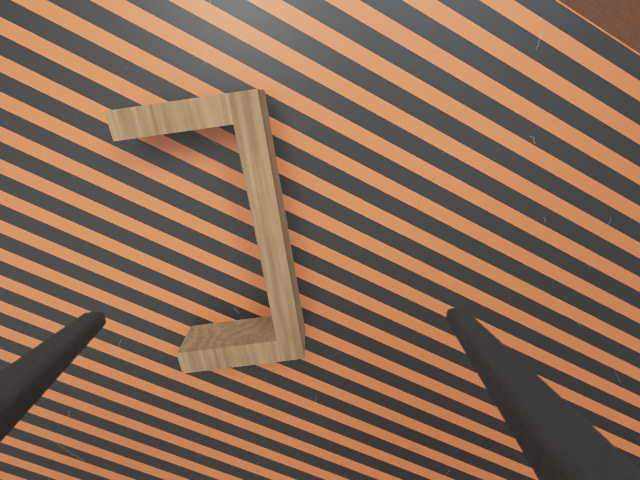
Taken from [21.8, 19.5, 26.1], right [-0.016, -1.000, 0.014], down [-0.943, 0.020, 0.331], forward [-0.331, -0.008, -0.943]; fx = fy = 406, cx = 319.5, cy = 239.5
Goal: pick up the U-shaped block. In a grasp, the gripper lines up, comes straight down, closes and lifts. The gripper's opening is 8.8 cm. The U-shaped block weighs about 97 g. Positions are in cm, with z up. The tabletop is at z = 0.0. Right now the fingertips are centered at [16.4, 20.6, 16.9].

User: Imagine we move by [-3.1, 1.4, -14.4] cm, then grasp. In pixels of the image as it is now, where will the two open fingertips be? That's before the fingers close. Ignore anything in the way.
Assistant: [204, 242] and [347, 241]

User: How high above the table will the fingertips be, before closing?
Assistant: 2.4 cm

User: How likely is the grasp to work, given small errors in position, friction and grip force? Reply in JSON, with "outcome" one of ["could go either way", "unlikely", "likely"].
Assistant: {"outcome": "likely"}

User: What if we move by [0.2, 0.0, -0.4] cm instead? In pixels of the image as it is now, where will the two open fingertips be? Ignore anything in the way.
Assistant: [111, 303] and [442, 299]

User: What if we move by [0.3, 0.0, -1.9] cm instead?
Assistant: [134, 277] and [427, 274]

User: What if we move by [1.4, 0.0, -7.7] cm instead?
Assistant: [187, 196] and [393, 195]

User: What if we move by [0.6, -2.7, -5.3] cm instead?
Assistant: [241, 229] and [474, 228]

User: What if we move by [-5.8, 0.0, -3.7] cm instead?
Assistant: [179, 400] and [404, 397]
